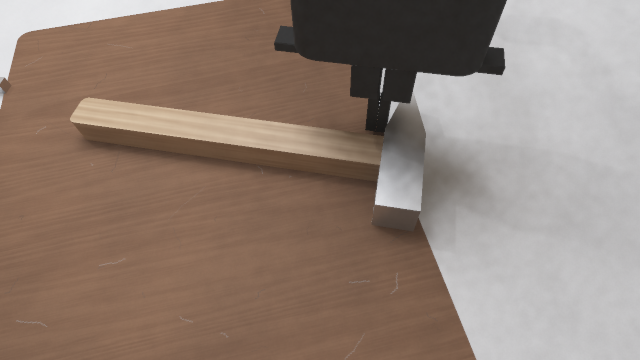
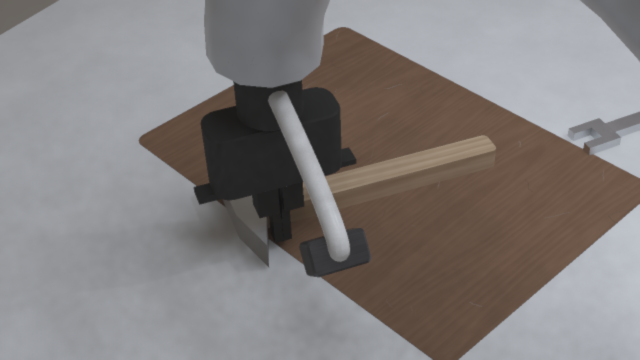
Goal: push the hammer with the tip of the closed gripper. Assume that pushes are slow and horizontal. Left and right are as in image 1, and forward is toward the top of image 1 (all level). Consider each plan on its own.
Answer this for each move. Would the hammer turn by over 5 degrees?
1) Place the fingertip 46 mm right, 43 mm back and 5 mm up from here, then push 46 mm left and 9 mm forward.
No
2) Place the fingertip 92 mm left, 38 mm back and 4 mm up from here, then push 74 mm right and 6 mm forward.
Yes
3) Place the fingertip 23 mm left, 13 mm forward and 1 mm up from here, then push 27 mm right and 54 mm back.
No
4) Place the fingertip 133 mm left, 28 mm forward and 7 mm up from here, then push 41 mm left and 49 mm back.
Yes
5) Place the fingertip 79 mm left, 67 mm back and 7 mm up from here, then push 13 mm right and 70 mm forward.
Yes
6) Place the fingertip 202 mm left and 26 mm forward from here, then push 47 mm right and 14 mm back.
No
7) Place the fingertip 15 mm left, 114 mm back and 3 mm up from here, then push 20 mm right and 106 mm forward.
Yes
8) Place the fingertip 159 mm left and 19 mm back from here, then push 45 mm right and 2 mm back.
No
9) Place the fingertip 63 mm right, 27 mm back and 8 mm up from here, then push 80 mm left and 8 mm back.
No
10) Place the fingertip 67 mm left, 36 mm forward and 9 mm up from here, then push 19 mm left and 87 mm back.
Yes
